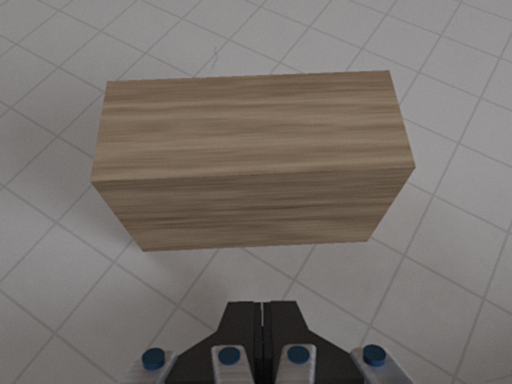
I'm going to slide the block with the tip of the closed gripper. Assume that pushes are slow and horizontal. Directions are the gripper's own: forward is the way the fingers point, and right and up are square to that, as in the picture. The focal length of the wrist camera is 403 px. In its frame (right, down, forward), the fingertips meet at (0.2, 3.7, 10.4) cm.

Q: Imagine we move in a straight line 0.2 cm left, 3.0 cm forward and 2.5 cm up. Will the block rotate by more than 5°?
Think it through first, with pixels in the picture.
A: The push goes from (262, 334) to (253, 202).
In the picture, it goes mostly up.
The center of mass is at (252, 170). Projected to the push's height, it's at (253, 189).
The push's line passes through the center of mass.
Pushing up, through the center of mass, slides it with almost no turn.
Answer: No

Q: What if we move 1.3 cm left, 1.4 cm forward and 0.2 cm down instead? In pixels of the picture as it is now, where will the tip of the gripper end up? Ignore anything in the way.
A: (215, 307)

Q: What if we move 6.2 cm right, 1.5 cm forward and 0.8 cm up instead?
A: (476, 273)

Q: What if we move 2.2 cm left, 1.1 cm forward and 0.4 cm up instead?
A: (181, 296)

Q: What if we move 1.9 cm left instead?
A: (187, 336)
